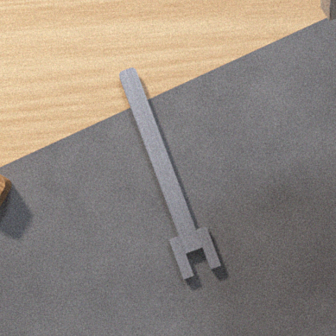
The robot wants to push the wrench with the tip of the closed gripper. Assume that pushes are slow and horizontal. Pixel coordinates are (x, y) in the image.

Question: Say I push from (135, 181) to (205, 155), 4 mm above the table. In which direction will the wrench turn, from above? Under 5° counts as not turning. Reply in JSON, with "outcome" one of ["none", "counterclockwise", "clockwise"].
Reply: {"outcome": "clockwise"}
